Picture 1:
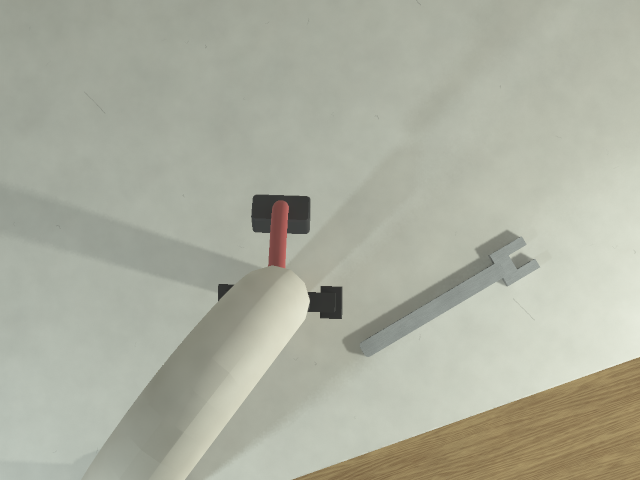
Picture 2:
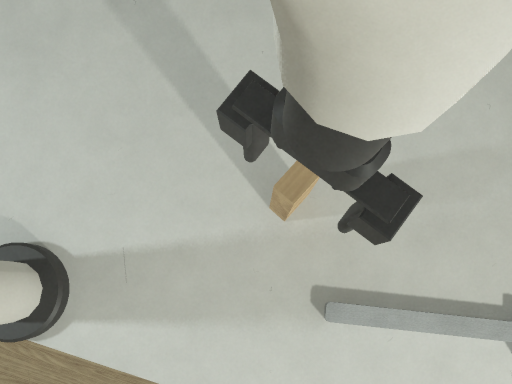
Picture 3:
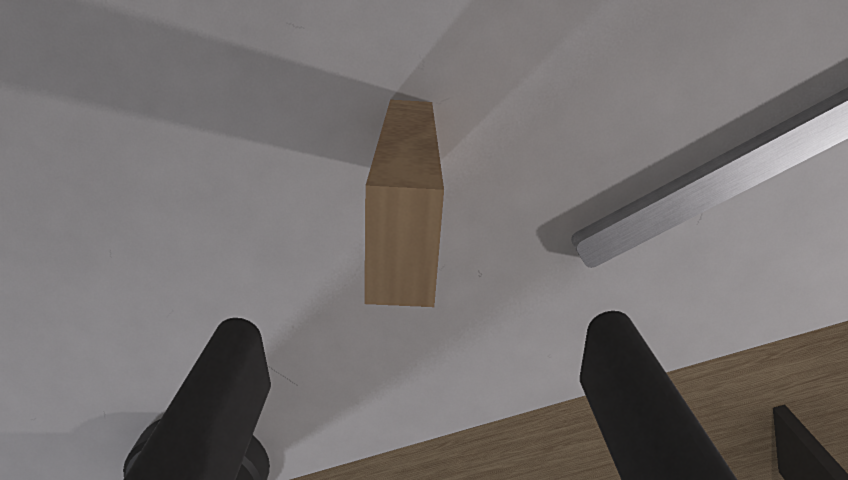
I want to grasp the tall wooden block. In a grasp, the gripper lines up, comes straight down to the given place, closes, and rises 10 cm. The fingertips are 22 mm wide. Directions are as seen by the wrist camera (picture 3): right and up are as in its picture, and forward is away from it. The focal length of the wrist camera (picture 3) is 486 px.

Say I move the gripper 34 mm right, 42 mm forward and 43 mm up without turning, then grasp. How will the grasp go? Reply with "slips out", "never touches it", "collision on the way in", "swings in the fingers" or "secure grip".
collision on the way in
